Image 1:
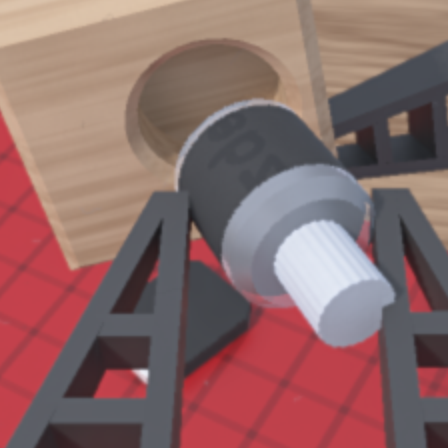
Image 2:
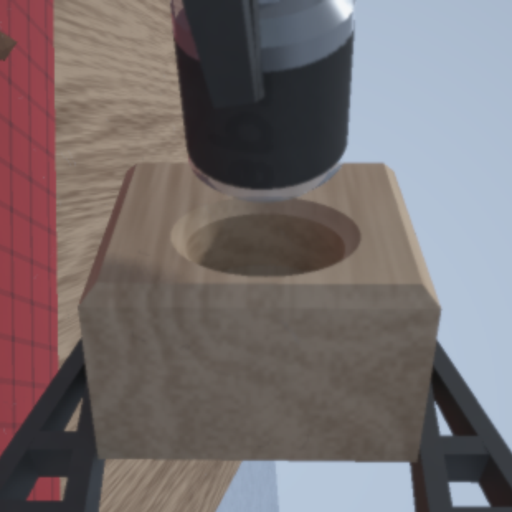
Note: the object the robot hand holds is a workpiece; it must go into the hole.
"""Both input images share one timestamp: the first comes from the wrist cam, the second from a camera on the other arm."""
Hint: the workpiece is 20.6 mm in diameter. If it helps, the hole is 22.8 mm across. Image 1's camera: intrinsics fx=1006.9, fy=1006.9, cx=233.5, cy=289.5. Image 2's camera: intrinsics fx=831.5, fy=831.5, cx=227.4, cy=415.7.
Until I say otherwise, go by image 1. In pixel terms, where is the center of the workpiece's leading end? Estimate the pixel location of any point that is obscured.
[237, 157]
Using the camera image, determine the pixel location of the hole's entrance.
[214, 119]
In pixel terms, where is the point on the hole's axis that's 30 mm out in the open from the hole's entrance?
[239, 247]
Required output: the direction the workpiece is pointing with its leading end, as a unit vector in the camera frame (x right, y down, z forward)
[-0.39, -0.61, 0.69]
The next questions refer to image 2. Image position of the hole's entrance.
[265, 232]
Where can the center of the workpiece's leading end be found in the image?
[267, 162]
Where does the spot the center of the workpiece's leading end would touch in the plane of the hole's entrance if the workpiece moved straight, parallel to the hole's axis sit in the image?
[265, 239]
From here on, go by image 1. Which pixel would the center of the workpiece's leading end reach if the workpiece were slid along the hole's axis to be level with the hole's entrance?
[228, 115]
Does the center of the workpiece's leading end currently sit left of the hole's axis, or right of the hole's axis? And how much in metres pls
0.0022 m right
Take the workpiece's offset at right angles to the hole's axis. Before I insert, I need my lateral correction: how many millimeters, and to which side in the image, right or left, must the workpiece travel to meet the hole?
2.2 mm, left
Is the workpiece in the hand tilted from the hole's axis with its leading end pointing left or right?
left
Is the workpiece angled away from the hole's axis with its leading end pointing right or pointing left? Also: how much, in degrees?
16° left
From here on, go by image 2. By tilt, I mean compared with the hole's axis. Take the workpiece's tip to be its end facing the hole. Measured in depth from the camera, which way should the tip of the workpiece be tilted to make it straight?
Toward the camera
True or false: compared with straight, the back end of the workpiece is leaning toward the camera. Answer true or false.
true
